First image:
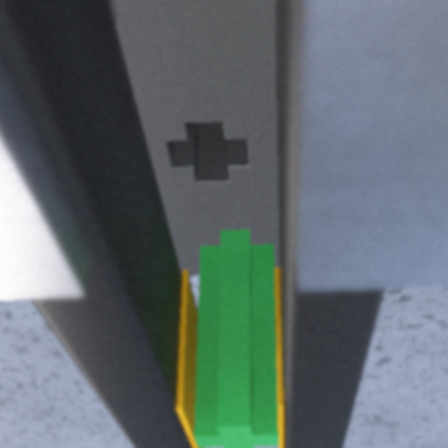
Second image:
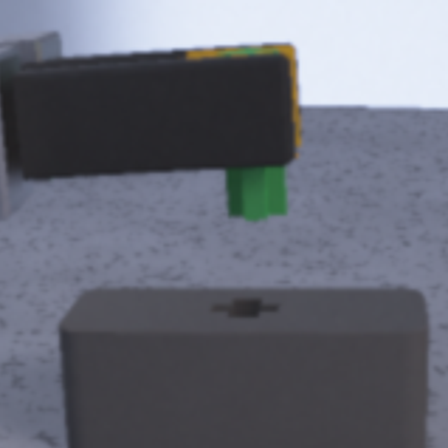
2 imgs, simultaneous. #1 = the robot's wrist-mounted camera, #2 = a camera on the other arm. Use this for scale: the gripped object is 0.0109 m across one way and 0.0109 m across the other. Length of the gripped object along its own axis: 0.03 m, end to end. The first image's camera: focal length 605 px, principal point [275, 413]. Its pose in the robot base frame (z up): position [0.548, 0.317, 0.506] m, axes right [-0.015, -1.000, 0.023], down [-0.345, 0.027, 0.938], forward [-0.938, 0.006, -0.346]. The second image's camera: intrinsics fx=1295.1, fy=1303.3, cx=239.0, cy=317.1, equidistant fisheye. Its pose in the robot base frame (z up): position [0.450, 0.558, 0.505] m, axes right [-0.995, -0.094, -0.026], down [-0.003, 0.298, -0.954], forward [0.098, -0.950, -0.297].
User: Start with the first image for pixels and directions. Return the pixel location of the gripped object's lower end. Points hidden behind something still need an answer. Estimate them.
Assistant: [238, 253]

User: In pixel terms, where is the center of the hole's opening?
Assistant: [208, 154]

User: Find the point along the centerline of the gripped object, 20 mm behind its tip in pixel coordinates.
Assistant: [237, 372]

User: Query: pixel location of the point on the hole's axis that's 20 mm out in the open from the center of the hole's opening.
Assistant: [206, 263]

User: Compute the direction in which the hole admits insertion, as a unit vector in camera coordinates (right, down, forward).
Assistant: [-0.02, -0.94, 0.35]

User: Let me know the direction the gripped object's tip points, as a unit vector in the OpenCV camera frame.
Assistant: [-0.02, -0.92, 0.39]

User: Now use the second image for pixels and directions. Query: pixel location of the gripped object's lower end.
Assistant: [258, 213]

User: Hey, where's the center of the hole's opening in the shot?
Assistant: [245, 307]

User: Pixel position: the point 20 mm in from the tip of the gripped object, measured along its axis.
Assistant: [251, 107]

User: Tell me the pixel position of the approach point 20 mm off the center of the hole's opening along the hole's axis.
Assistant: [242, 202]

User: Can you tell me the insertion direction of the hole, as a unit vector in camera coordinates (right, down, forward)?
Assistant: [0.03, 0.95, 0.30]

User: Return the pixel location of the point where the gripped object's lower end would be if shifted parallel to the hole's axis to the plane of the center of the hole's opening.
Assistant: [260, 300]

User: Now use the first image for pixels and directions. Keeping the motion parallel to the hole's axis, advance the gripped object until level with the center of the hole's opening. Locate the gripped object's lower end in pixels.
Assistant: [238, 165]

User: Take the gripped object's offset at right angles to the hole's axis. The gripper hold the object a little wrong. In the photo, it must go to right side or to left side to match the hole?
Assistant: Left side

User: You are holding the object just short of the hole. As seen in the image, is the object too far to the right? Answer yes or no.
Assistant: Yes

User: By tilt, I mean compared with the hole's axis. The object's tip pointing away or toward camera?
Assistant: away

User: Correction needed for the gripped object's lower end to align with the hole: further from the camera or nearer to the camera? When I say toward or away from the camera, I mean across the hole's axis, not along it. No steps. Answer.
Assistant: nearer

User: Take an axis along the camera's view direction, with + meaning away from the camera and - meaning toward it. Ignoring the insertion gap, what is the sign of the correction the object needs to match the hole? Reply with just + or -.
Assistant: -
